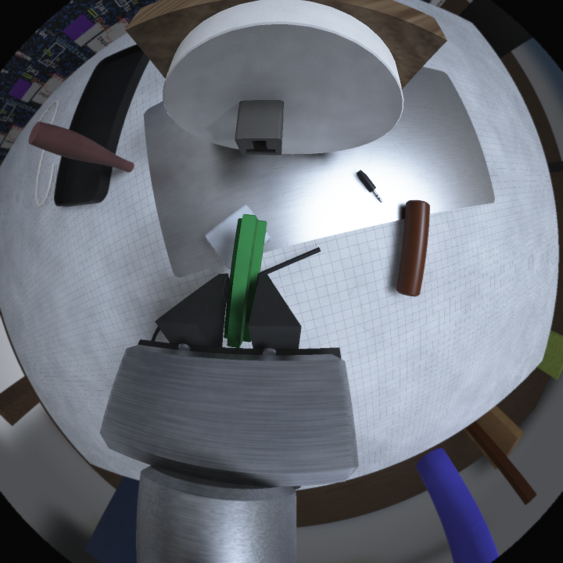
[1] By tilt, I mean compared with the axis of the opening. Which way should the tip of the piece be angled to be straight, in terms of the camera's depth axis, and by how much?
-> Toward the camera, 7°
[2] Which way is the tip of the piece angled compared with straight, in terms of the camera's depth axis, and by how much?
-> Away from the camera, 7°
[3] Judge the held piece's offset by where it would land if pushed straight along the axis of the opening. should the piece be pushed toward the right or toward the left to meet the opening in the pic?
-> toward the right
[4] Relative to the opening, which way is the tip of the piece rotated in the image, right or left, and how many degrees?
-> Right, 6 degrees
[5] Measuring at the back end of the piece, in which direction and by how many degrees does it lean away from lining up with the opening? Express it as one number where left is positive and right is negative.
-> +6°
